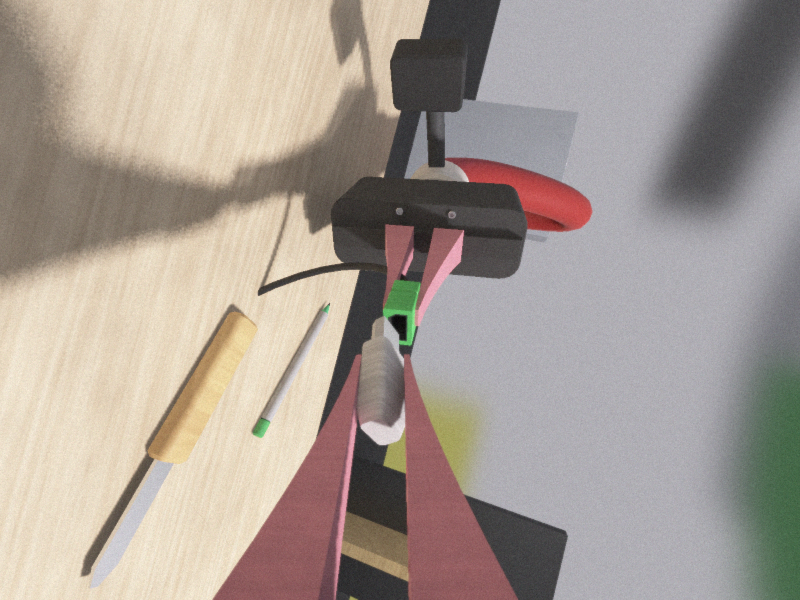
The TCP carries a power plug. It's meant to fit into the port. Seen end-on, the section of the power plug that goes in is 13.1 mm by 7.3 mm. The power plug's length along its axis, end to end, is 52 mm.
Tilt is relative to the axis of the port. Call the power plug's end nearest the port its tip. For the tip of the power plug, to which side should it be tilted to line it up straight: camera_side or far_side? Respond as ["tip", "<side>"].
["tip", "far_side"]
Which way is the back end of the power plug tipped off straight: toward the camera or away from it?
The back end is tipped away from the camera.
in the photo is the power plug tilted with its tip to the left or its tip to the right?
left
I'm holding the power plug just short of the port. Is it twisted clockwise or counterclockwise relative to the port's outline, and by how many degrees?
Counterclockwise, 29.0 degrees.
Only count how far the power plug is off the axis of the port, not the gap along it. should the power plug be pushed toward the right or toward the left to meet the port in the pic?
toward the right
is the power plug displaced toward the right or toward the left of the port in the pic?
toward the left
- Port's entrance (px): [397, 327]
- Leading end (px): [384, 328]
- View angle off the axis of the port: 37.6°
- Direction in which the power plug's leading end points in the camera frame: [-0.01, -0.61, 0.79]
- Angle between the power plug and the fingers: 11.7°
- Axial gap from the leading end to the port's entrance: 2 mm
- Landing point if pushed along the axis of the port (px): [385, 326]
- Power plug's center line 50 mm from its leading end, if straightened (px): [353, 416]
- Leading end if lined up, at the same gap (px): [397, 329]
